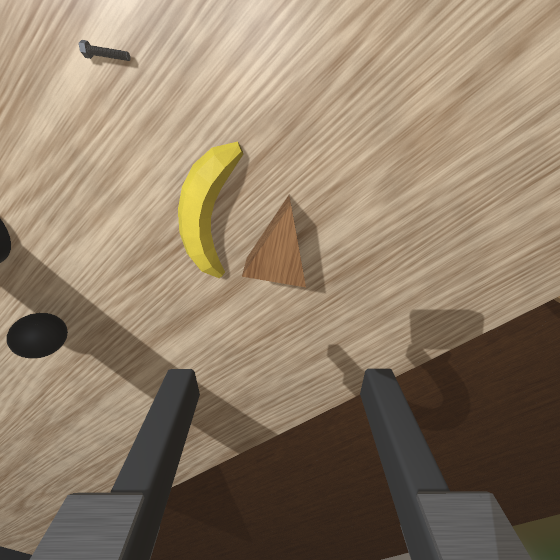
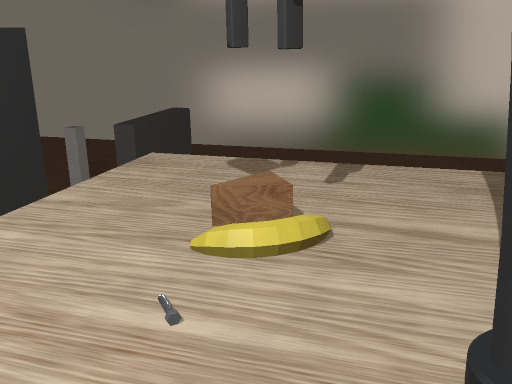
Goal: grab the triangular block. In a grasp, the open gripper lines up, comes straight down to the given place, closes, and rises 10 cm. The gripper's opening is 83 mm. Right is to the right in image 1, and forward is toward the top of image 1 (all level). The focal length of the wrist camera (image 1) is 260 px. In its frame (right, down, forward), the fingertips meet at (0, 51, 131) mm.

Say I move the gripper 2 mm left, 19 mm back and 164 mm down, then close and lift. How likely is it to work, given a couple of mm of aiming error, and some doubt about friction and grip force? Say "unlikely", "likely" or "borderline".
borderline

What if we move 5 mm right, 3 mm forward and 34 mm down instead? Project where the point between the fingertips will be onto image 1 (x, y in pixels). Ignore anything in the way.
(288, 331)

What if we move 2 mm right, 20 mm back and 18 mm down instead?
(282, 379)

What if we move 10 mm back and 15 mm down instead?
(279, 372)

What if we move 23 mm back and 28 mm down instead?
(279, 369)
